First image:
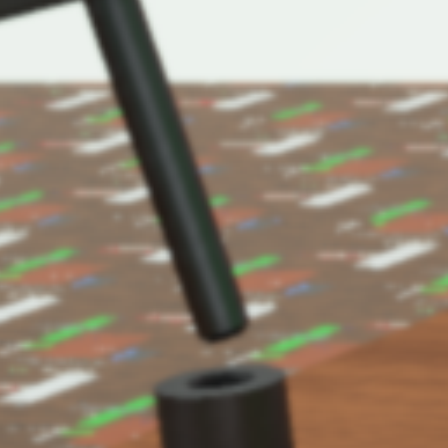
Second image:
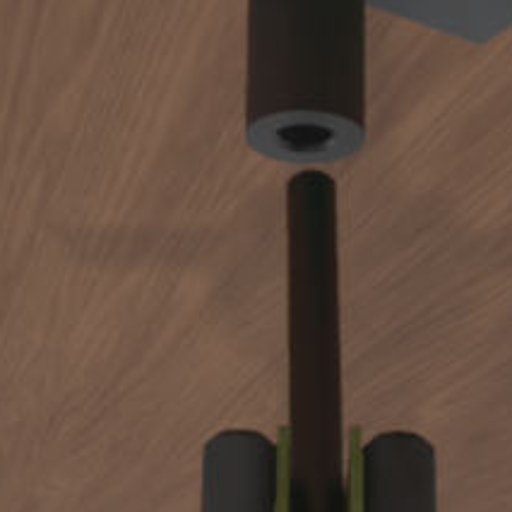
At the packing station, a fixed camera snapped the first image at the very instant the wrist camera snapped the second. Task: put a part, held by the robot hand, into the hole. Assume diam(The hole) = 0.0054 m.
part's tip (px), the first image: (227, 337)
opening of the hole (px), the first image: (219, 380)
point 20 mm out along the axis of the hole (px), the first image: (191, 162)
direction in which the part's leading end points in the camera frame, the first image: [0.30, 0.94, 0.17]
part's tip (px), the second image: (311, 178)
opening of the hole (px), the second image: (305, 138)
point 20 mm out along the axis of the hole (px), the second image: (303, 333)
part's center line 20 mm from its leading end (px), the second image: (314, 355)
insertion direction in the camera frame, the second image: [0.00, -0.99, 0.15]
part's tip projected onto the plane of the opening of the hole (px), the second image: (311, 143)
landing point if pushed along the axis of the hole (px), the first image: (232, 378)
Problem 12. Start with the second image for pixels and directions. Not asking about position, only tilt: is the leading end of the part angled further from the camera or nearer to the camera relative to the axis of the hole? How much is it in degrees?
further, 12.8°
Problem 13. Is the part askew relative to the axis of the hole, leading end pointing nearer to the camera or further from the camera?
further
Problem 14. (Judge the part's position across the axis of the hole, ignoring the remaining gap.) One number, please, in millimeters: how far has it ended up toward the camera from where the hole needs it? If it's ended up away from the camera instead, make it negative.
-1 mm
